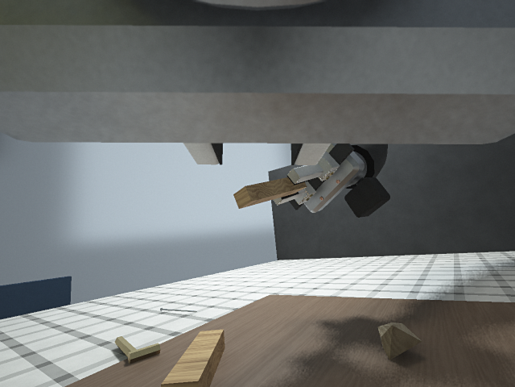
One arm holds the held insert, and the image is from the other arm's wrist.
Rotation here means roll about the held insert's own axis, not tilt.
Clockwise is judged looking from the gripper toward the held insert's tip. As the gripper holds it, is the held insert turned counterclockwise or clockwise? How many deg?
counterclockwise, 17°
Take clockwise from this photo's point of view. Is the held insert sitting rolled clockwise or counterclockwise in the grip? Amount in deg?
clockwise, 17°
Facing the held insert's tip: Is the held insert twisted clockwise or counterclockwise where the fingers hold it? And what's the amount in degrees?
clockwise, 17°
